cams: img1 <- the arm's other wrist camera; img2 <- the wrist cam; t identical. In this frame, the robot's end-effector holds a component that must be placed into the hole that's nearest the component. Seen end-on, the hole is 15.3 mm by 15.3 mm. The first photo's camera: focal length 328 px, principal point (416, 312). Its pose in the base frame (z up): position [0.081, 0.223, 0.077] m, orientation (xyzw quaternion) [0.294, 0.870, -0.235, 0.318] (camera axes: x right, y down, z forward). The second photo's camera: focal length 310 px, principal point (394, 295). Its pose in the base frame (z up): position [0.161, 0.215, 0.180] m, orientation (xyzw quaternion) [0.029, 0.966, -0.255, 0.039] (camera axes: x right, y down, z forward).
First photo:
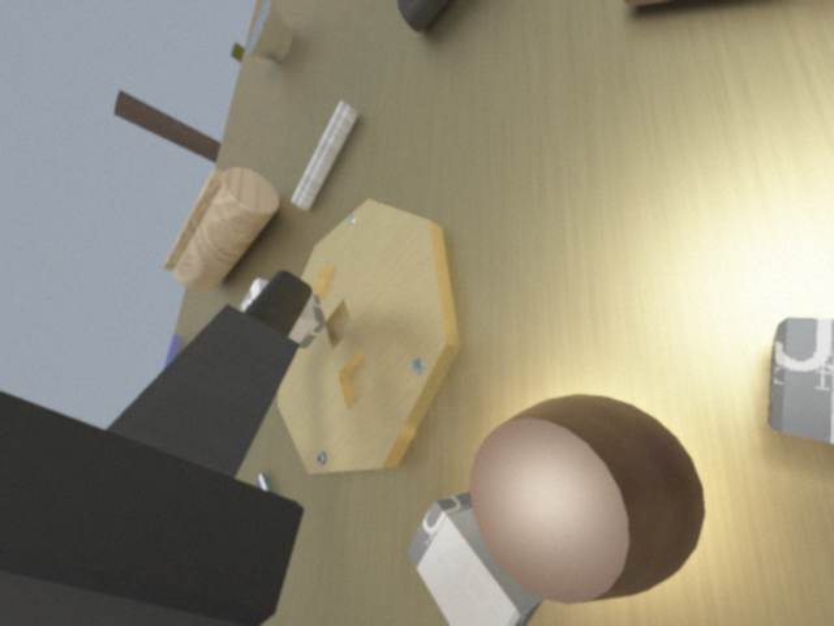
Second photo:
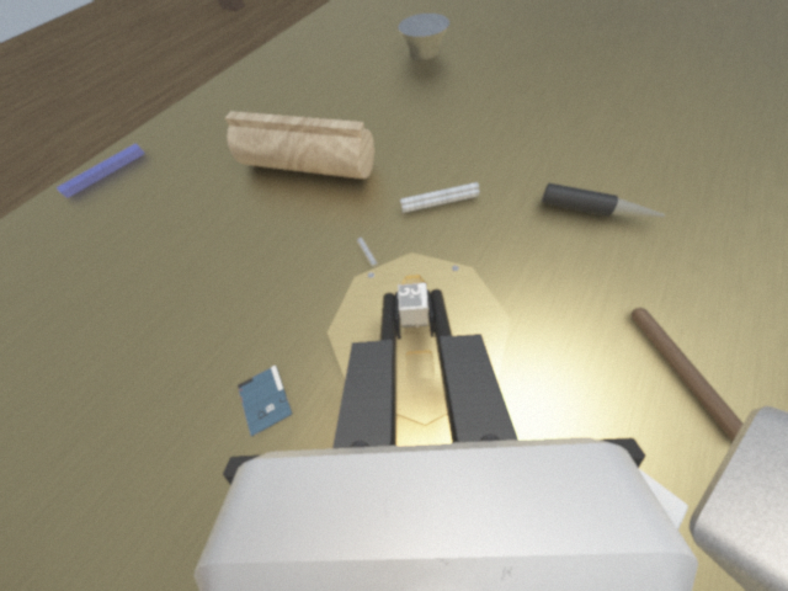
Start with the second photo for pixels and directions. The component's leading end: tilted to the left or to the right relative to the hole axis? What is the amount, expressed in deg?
0 degrees
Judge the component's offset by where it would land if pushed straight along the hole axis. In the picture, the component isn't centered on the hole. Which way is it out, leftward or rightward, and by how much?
Leftward, 1 mm
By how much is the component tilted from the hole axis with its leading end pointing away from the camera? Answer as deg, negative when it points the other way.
0
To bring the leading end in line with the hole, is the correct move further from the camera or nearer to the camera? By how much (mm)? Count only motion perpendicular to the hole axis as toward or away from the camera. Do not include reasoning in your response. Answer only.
further, 1 mm
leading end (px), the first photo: (314, 322)
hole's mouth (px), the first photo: (338, 324)
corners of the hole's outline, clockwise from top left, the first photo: (343, 298), (352, 326), (332, 351), (324, 322)
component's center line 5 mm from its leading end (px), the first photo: (301, 319)
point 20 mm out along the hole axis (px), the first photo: (290, 313)
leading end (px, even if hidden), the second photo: (414, 315)
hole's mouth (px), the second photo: (416, 322)
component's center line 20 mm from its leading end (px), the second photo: (412, 299)
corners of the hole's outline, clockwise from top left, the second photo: (403, 311), (427, 309), (430, 332), (404, 334)
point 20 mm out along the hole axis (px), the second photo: (415, 307)
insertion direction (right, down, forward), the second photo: [0.09, 0.49, 0.87]
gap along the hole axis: 10 mm
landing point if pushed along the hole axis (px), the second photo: (414, 323)
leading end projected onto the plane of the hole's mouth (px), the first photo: (336, 327)
